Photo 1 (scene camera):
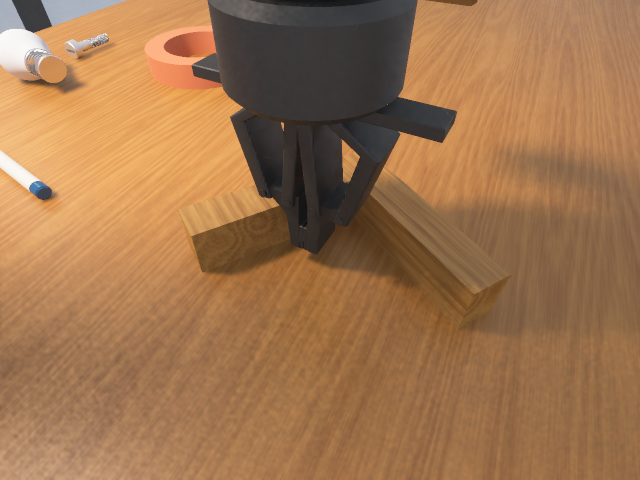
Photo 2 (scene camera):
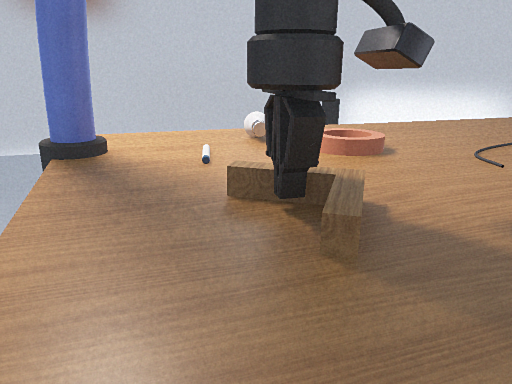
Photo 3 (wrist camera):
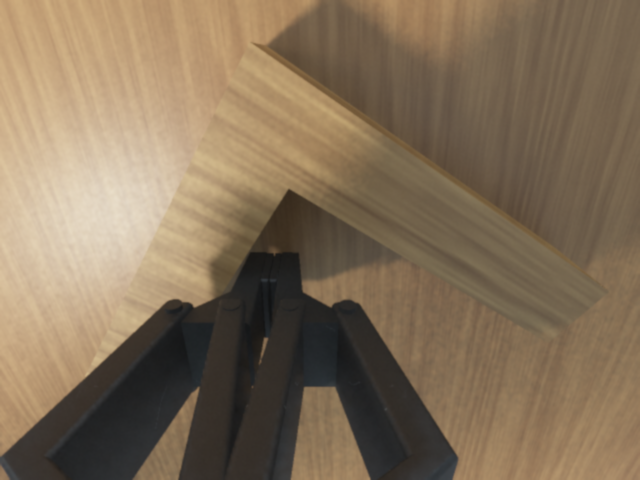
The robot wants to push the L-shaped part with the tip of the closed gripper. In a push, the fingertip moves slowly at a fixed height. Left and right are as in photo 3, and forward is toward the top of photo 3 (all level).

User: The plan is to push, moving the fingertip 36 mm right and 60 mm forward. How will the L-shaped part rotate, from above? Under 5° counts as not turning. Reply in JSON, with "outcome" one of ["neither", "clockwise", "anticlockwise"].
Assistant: {"outcome": "neither"}
